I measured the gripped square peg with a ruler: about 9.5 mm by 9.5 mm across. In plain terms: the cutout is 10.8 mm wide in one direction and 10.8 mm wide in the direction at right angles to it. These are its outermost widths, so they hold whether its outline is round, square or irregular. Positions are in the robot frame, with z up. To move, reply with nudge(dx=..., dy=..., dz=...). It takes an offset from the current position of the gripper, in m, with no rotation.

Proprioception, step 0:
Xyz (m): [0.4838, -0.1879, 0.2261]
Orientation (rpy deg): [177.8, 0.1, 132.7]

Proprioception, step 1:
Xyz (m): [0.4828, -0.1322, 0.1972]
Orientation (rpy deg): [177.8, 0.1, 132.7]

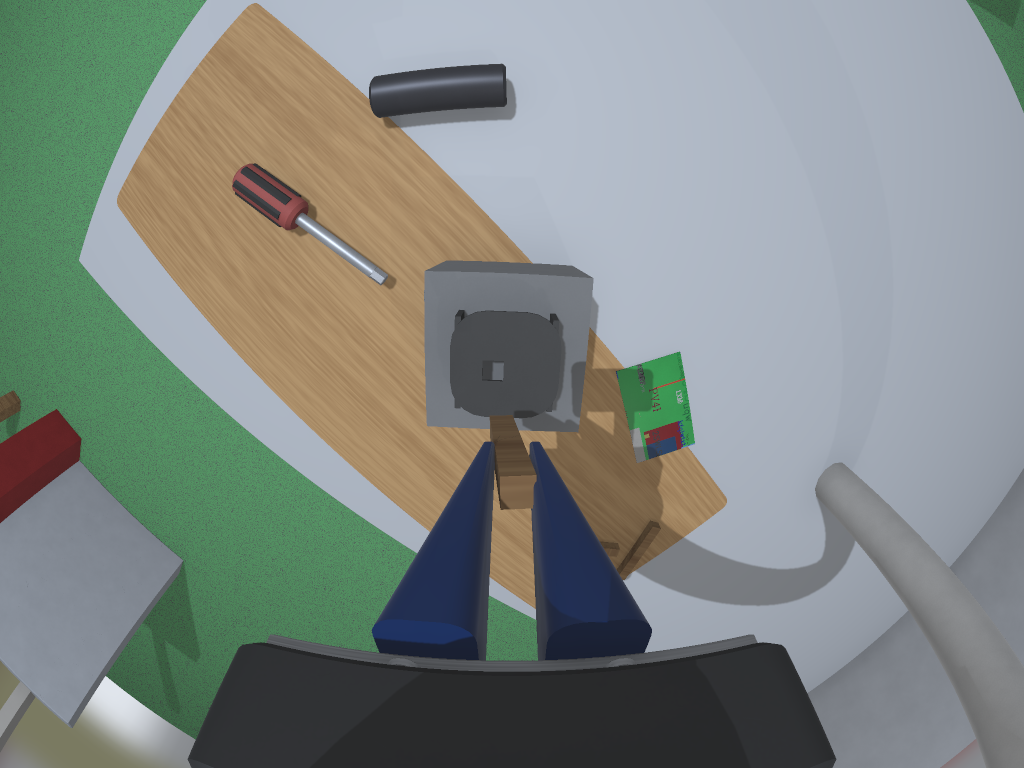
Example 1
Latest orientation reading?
[177.8, 0.1, 132.7]
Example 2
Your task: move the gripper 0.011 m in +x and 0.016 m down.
nudge(dx=0.0110, dy=0.0000, dz=-0.0160)
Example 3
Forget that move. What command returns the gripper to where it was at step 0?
nudge(dx=0.0010, dy=-0.0557, dz=0.0289)
